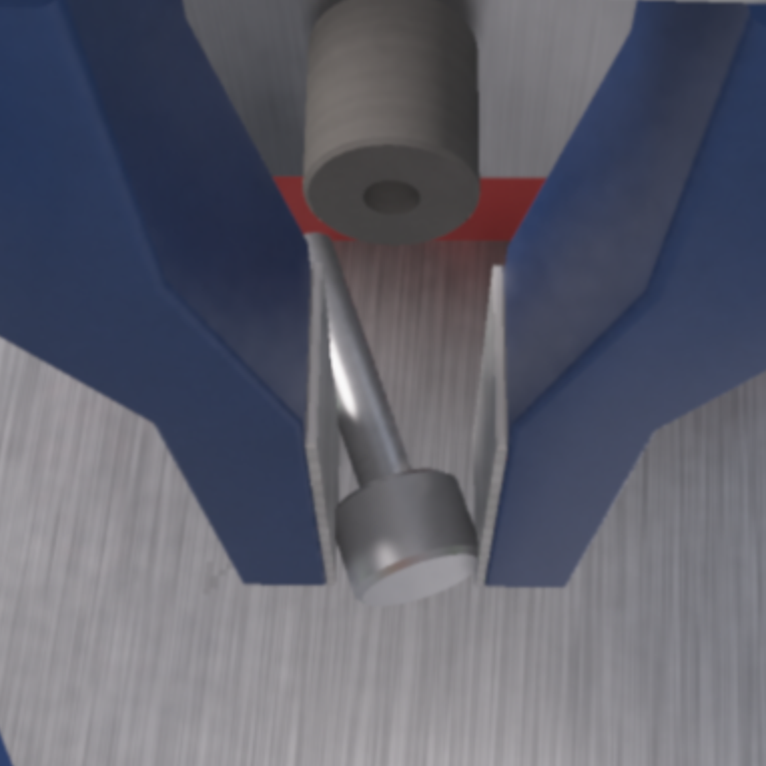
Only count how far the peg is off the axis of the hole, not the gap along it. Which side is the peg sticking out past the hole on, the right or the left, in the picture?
left
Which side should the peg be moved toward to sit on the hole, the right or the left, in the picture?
right
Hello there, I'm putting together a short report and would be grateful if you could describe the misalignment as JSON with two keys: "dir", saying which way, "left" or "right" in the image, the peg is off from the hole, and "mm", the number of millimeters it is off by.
{"dir": "left", "mm": 6.5}
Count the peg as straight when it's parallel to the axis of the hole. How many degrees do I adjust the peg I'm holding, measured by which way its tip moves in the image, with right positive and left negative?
19°
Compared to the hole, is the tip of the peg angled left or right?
Left.
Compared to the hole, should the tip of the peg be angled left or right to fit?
Right.
